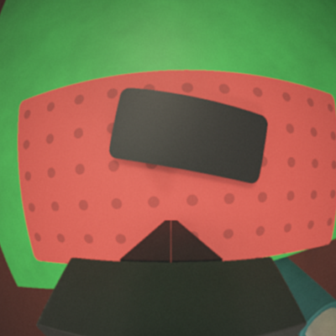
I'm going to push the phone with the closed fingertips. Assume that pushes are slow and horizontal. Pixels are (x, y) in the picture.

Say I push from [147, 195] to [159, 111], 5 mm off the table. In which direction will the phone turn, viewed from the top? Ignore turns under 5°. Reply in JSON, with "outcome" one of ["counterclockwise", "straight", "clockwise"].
{"outcome": "clockwise"}
